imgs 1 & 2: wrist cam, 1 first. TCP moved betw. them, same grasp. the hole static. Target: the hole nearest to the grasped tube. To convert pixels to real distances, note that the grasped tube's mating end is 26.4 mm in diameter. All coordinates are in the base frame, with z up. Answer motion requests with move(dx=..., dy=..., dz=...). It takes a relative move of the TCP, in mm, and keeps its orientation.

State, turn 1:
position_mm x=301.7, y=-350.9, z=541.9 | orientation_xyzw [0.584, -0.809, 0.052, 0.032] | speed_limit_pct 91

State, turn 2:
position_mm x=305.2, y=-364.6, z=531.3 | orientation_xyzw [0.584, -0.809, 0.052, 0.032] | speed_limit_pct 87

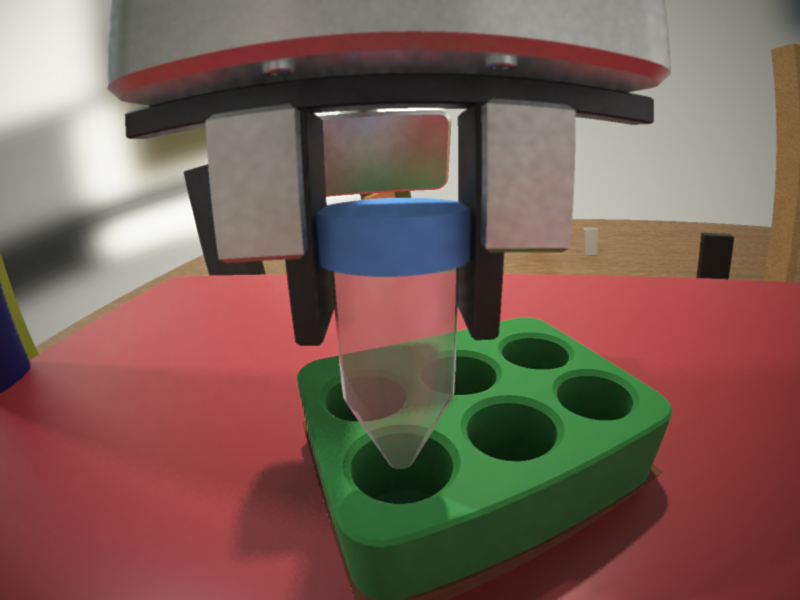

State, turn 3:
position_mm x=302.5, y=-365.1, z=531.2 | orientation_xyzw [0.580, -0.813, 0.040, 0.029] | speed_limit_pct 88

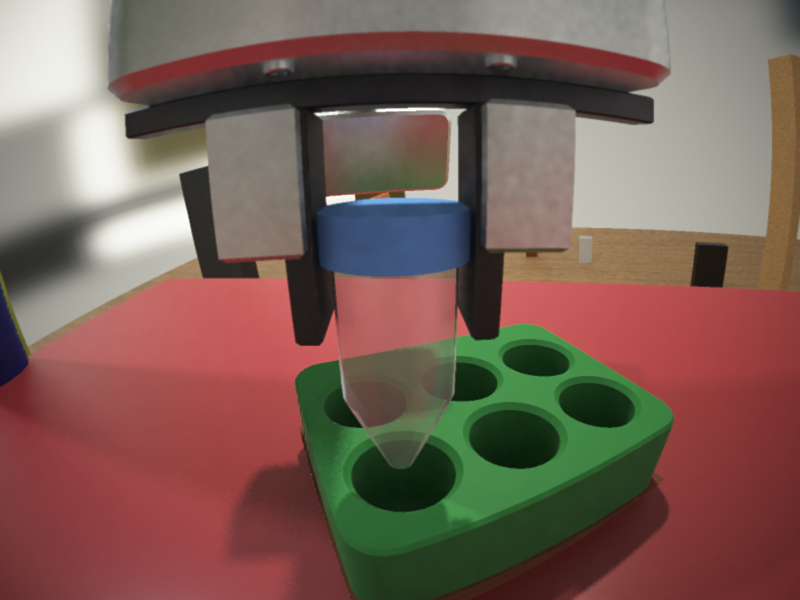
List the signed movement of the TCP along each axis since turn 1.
x=0.8, y=-14.2, z=-10.7
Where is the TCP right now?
x=302.5, y=-365.1, z=531.2
